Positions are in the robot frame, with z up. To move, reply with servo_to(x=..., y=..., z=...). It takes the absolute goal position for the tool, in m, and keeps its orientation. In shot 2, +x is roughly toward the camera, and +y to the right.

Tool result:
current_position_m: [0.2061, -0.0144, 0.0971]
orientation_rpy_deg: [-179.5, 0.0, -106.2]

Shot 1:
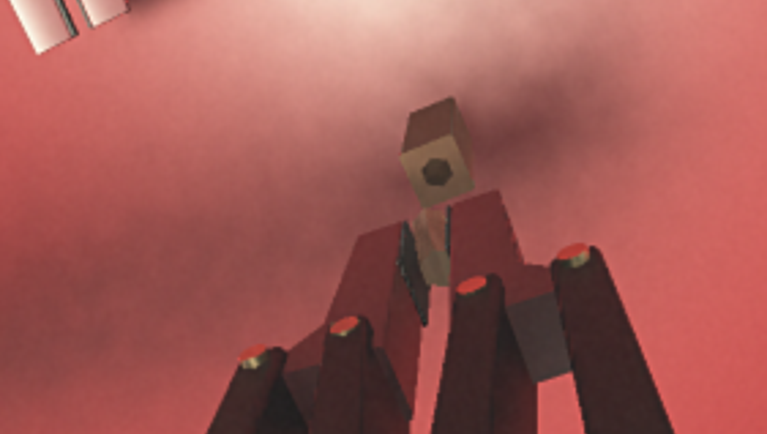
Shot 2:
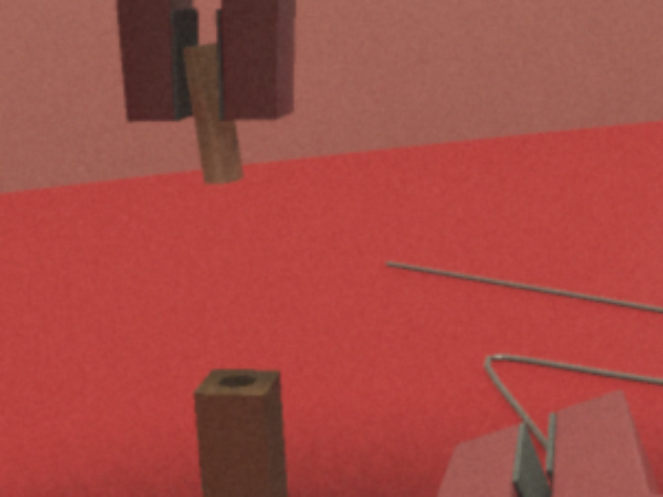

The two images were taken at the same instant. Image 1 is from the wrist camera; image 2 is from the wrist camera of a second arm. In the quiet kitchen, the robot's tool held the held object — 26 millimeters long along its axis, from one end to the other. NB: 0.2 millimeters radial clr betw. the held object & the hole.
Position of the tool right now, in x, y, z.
[0.2061, -0.0144, 0.0971]
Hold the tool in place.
servo_to(x=0.2061, y=-0.0144, z=0.0971)
